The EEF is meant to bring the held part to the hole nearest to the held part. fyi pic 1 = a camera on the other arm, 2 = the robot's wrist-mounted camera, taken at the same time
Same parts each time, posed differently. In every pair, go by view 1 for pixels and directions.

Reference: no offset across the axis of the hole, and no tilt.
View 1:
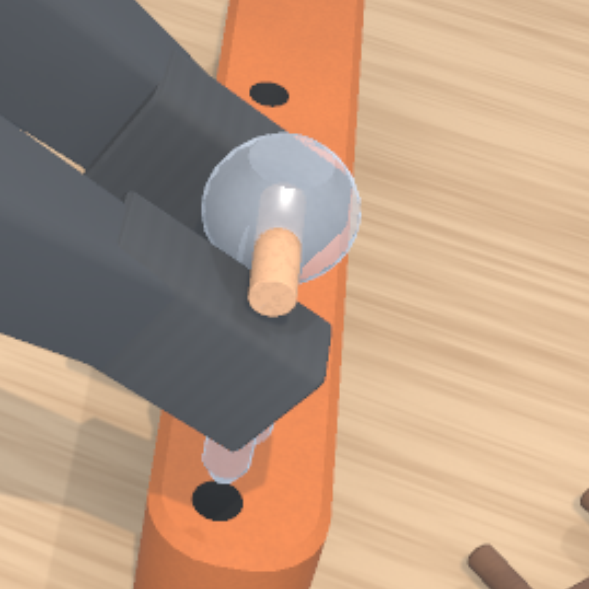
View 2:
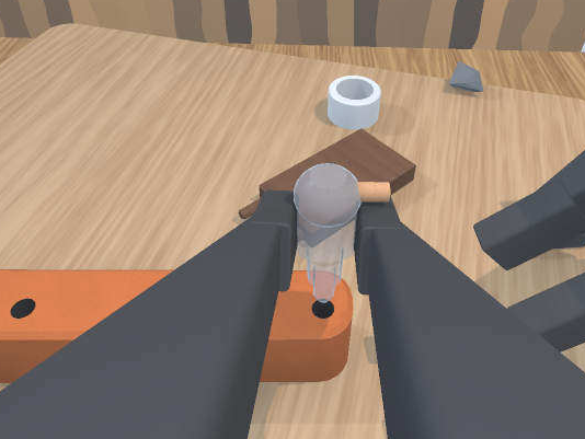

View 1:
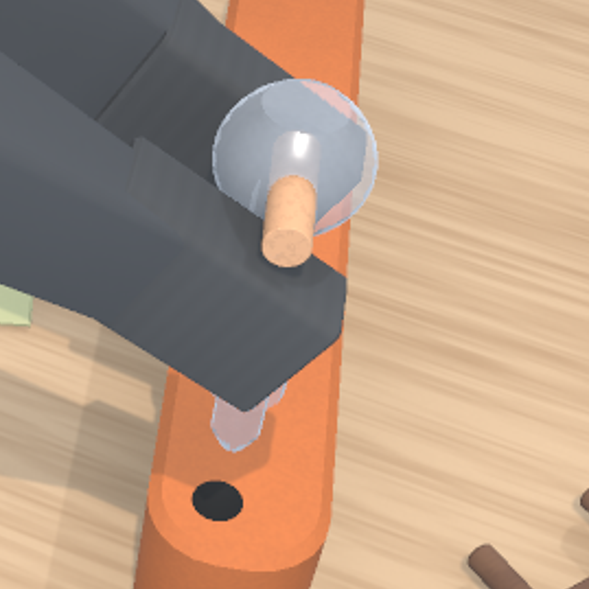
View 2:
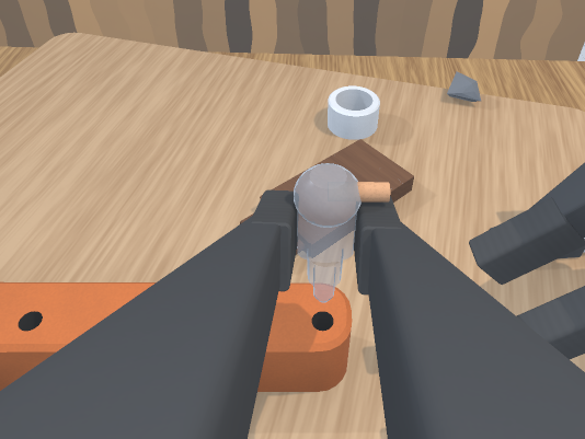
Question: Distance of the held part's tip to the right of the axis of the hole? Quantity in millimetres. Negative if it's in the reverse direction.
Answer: 0.3
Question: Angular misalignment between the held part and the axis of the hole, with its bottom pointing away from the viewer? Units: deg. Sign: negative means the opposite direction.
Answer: 0
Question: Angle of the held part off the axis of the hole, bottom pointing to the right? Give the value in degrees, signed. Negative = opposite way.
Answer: 0
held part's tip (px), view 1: (232, 441)
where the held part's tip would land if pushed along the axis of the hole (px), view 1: (219, 501)
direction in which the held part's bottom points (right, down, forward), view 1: [-0.07, 0.58, 0.81]
